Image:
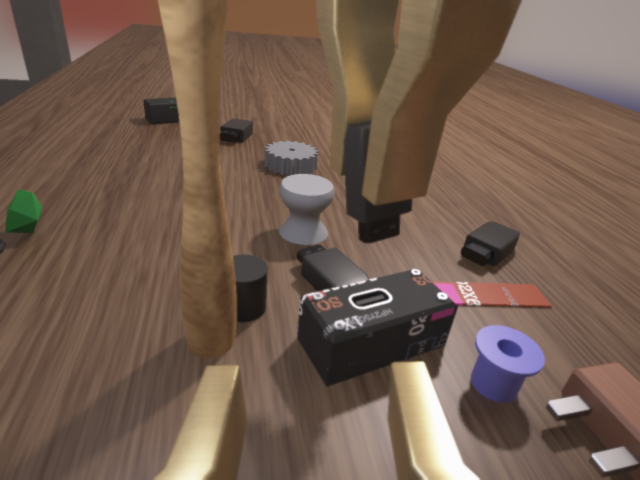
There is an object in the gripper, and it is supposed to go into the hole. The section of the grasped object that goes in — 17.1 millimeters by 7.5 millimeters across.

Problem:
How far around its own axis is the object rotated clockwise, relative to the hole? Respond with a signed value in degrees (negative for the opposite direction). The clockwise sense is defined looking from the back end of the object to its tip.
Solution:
0.6
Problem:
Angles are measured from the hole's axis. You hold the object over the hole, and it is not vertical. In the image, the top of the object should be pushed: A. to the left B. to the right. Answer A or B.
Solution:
B
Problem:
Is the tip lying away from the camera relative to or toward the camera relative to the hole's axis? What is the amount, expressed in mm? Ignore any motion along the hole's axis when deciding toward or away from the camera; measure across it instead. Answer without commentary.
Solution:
Away, 0.3 mm
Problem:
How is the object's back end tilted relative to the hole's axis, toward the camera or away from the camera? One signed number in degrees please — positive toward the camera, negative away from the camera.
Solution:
-4.5
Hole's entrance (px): [370, 298]
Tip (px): [379, 236]
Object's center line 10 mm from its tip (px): [379, 212]
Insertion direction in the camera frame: [-0.09, 0.85, 0.52]
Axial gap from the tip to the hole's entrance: 30.7 mm
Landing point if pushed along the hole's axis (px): [367, 297]
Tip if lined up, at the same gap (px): [382, 237]
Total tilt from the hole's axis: 11.2 degrees
